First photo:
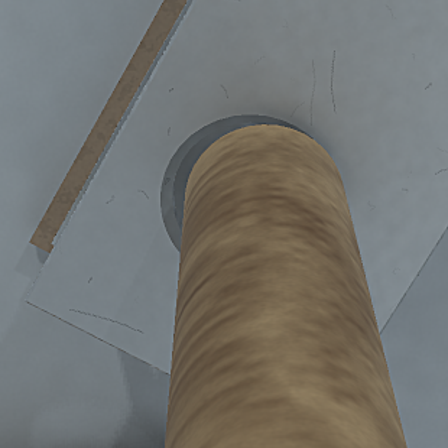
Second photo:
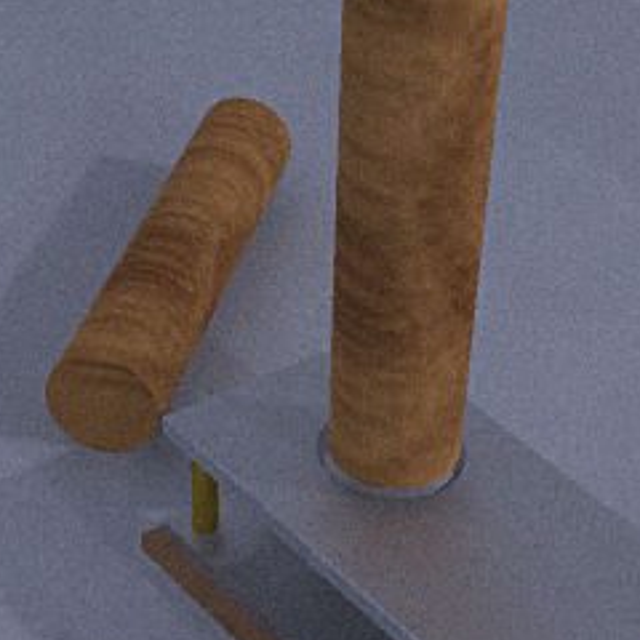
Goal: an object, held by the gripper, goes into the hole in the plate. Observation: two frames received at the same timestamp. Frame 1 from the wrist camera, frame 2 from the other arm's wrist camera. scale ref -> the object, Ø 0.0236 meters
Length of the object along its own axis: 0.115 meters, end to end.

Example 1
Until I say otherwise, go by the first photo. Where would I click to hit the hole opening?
x=251, y=201
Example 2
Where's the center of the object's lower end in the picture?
x=265, y=201
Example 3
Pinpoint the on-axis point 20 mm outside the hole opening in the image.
x=245, y=249
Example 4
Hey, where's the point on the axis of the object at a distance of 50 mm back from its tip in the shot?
x=276, y=342
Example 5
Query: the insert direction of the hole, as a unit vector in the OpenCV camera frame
[-0.03, -0.28, 0.96]
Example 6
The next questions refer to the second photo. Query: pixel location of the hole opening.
x=391, y=450
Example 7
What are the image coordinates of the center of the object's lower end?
x=394, y=444
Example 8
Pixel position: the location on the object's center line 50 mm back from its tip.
x=411, y=202
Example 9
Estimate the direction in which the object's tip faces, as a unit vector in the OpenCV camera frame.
[-0.07, 0.70, 0.71]
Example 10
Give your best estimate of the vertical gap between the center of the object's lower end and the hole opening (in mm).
3.2 mm
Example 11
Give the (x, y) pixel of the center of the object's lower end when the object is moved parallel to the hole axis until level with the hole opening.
x=393, y=458
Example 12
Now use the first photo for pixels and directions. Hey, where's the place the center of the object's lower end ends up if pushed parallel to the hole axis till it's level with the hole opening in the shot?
x=265, y=194
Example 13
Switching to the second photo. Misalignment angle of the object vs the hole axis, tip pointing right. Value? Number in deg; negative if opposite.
+1
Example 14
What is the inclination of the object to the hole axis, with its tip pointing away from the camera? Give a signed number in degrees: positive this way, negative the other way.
+3
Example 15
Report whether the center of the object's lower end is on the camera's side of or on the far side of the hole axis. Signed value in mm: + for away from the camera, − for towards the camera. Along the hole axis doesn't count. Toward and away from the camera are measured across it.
-2.5
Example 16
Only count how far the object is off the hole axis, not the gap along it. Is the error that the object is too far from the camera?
No
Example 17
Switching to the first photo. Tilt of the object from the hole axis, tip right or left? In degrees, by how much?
left, 3 deg
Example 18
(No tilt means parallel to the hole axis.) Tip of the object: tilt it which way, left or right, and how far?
3° to the right
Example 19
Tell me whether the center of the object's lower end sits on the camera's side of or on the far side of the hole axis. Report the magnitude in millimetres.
camera's side, 1.4 mm
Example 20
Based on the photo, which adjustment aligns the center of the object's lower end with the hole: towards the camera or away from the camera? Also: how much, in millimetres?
away, 1.4 mm
